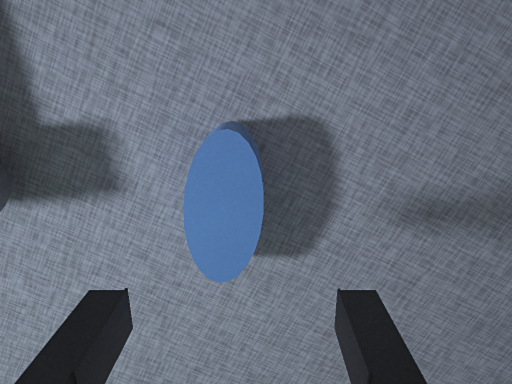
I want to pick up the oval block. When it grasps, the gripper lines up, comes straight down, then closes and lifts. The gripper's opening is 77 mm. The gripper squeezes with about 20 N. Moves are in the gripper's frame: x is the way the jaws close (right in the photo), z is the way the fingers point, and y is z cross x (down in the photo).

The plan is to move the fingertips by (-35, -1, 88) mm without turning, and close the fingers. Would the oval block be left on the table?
Yes.

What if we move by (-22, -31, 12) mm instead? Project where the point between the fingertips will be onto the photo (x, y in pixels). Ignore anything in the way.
(175, 219)

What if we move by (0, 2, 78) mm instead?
(242, 227)
